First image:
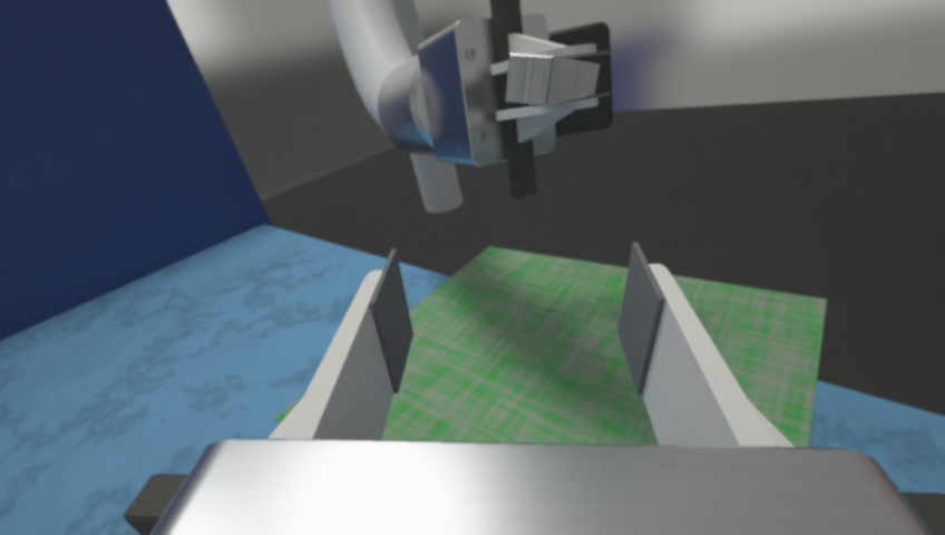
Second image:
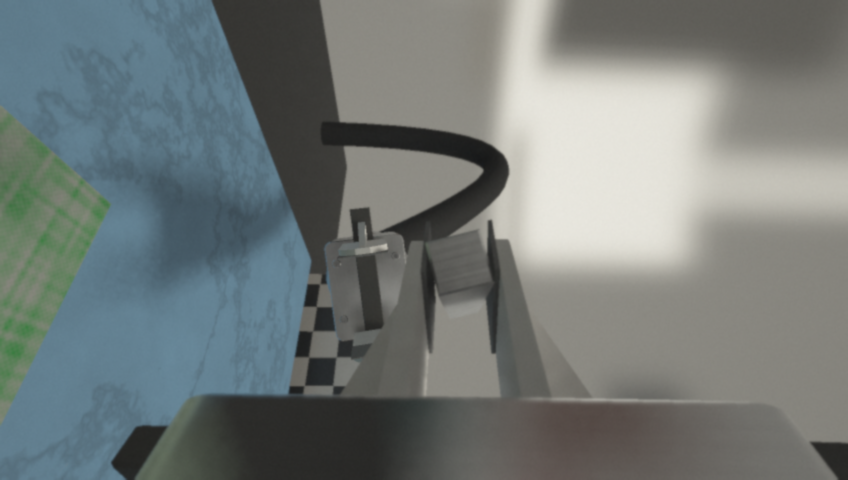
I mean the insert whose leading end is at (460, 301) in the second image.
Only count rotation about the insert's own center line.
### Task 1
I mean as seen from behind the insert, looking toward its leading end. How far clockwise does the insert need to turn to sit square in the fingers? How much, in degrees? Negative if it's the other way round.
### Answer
13
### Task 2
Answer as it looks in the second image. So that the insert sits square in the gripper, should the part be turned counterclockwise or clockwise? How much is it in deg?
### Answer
13 degrees clockwise
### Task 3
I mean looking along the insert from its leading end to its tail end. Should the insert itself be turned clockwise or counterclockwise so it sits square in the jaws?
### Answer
Counterclockwise
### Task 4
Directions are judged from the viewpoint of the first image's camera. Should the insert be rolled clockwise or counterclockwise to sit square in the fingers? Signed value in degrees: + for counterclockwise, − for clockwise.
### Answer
13
